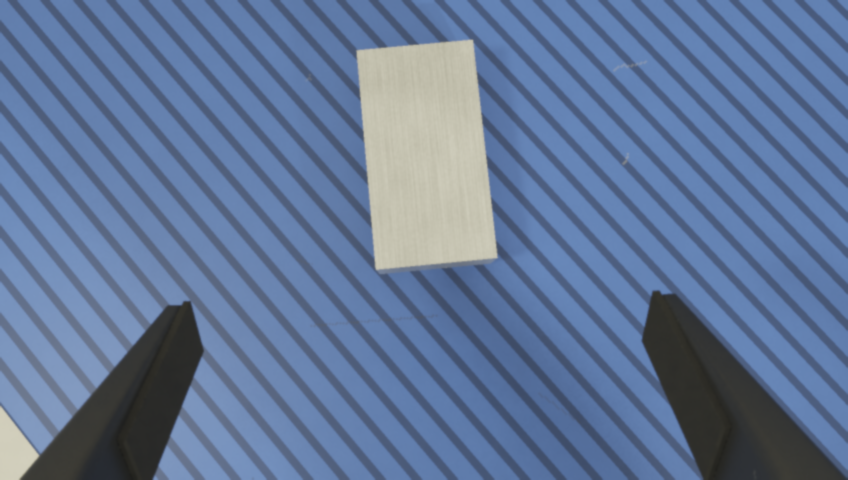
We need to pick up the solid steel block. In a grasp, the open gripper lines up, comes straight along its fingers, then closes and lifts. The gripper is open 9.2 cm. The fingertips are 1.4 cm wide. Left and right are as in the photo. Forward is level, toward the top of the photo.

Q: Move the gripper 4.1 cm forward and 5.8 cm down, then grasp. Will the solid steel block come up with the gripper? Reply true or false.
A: false

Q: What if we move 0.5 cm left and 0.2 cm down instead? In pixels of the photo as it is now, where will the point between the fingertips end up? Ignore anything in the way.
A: (397, 320)

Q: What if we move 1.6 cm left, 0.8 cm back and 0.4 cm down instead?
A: (345, 357)

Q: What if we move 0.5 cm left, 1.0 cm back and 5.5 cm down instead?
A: (404, 356)

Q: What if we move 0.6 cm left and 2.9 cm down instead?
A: (397, 321)
